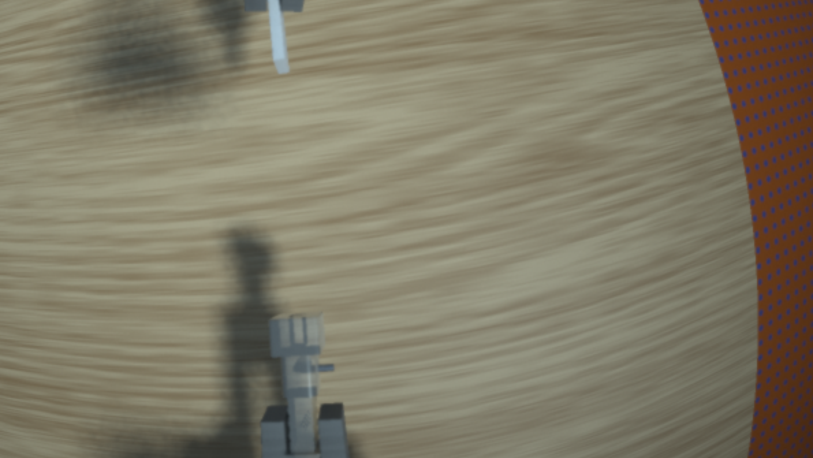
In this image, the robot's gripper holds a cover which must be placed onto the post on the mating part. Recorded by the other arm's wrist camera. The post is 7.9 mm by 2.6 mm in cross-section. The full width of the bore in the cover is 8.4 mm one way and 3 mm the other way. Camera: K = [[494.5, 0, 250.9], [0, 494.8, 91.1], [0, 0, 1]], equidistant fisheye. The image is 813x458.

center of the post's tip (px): (281, 66)
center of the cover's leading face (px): (297, 315)
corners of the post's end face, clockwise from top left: (273, 60), (284, 58), (289, 72), (278, 73)
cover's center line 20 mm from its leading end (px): (302, 397)
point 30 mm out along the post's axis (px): (292, 195)
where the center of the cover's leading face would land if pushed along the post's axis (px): (279, 88)
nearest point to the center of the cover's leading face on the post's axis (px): (301, 319)

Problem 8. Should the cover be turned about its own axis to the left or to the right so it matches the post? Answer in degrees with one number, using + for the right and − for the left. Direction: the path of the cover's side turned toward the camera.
0

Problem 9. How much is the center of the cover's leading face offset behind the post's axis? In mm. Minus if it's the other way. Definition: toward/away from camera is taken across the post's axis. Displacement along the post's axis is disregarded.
13.1

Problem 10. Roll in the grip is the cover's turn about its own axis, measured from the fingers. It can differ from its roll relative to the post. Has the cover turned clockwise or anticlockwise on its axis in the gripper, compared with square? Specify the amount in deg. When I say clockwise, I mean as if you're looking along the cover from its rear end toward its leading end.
0°
